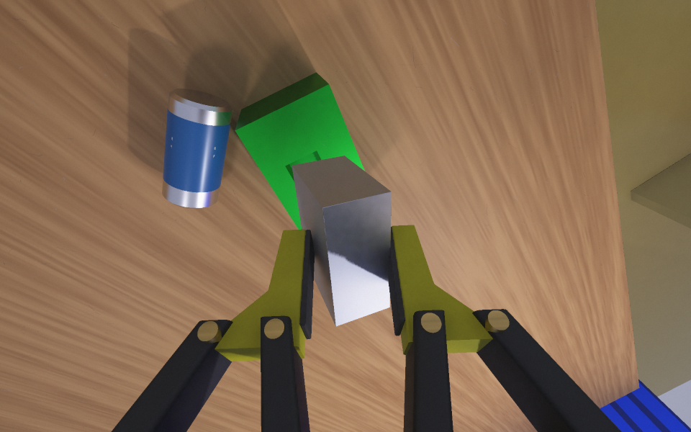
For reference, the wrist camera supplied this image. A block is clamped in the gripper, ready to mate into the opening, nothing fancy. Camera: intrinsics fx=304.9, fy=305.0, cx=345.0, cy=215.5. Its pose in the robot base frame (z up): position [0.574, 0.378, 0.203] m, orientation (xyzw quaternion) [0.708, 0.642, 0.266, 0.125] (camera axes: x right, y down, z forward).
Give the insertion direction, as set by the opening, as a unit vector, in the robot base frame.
[0.00, 0.00, -1.00]
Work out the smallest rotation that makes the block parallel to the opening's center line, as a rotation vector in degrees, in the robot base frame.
[9, 3, 0]
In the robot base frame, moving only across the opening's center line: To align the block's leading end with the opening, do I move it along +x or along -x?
+x
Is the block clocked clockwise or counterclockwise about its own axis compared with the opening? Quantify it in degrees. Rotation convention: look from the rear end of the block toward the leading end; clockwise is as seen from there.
clockwise, 20°
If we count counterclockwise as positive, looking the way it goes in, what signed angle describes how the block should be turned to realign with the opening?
20°
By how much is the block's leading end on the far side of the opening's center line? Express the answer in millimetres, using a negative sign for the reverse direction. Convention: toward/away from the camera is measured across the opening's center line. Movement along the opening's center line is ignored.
-23
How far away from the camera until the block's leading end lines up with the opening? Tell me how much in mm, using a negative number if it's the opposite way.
23
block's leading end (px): (324, 213)
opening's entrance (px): (317, 188)
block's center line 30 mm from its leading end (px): (357, 259)
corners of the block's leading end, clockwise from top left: (291, 165), (344, 155), (350, 251), (307, 264)
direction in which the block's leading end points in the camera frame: [-0.37, -0.44, 0.82]
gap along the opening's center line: 64 mm
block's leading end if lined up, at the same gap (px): (339, 259)
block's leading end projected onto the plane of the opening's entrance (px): (305, 152)
